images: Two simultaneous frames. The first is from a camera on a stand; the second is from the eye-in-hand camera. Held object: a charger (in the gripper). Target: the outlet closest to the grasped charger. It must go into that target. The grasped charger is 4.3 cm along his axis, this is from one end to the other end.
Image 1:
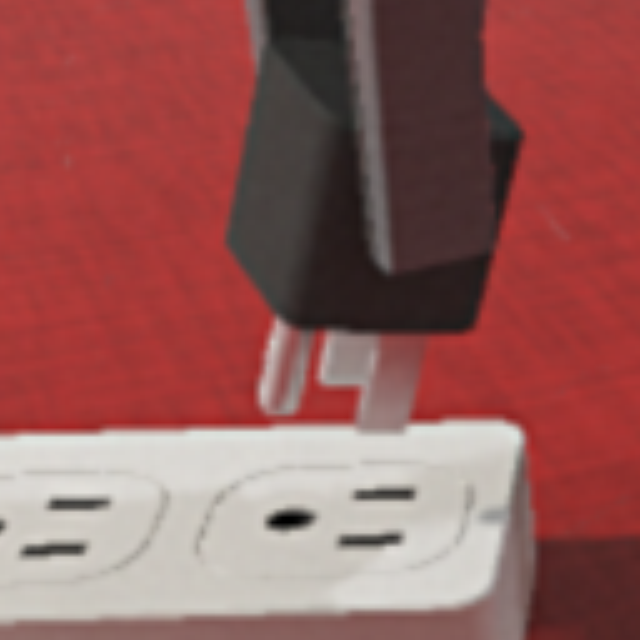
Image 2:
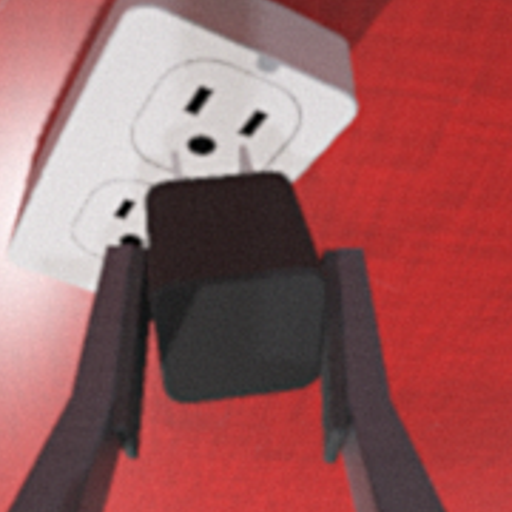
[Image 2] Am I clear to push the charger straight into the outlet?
Not yet. Tilt the charger's back end 8 deg left and 16 deg to the far side, pivoting on its tip. Roll it 29 deg clockwise, as seen from its back end. Then slide it straight in.
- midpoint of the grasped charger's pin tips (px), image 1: (322,407)
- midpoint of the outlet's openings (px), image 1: (337,518)
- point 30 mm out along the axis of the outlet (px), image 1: (309,299)
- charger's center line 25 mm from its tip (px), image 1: (363,226)
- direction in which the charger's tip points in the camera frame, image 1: [-0.28, 0.85, 0.44]
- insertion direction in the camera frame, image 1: [0.02, 0.89, 0.45]
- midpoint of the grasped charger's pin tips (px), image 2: (210,183)
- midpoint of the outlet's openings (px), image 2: (214,128)
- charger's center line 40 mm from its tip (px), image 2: (239,328)
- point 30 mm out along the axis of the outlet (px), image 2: (207,243)
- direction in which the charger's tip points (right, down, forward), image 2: [-0.16, -0.61, 0.78]
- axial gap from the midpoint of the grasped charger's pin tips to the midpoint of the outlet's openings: 0.0154 m
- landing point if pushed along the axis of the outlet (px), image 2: (213,128)
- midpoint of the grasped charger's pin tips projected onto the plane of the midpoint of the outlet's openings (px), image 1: (336,517)
